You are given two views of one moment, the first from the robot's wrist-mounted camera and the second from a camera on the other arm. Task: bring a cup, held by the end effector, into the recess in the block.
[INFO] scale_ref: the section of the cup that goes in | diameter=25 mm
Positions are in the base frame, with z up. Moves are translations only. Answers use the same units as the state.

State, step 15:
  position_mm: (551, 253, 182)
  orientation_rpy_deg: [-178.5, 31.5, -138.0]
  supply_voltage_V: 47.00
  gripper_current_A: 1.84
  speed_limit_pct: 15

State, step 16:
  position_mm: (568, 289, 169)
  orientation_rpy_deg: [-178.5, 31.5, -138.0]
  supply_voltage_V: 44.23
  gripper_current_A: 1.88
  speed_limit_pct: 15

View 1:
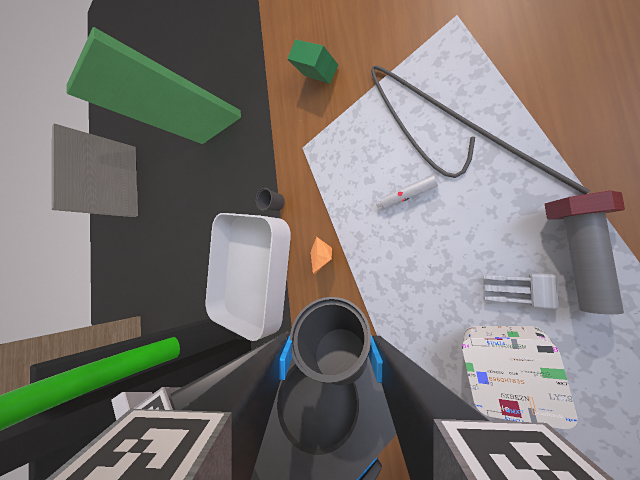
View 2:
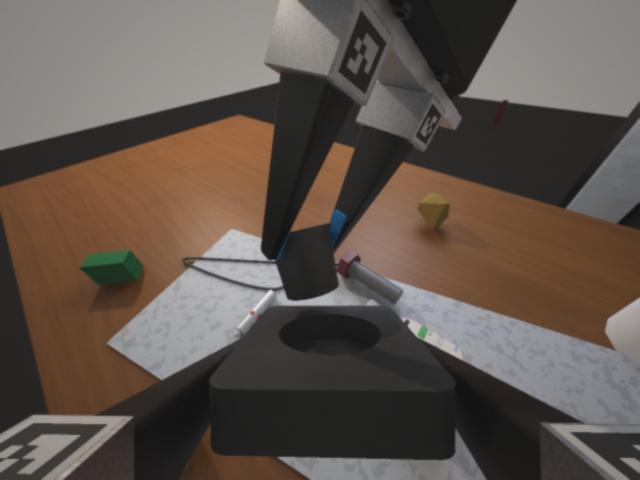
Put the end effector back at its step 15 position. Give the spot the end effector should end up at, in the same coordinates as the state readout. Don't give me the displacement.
(551, 253, 182)

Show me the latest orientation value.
[-178.5, 31.5, -138.0]
